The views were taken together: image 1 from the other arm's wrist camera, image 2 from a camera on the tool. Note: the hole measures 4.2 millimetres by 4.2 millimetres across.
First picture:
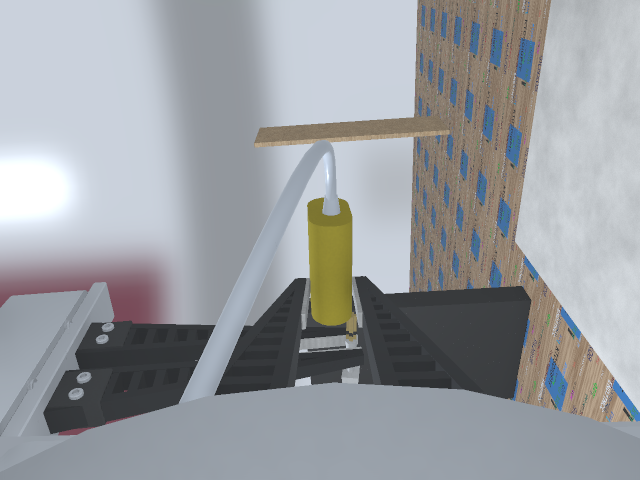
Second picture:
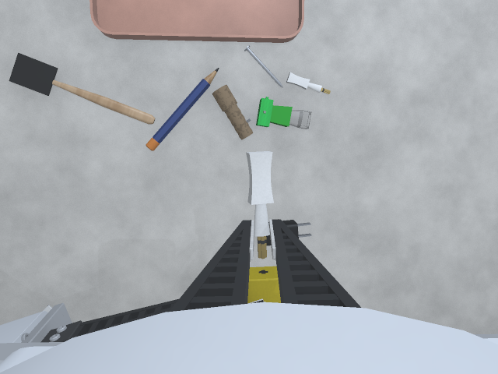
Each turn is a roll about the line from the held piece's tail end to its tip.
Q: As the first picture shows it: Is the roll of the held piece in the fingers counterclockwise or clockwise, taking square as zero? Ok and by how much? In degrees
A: clockwise, 14.5°
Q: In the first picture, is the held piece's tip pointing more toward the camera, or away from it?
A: toward
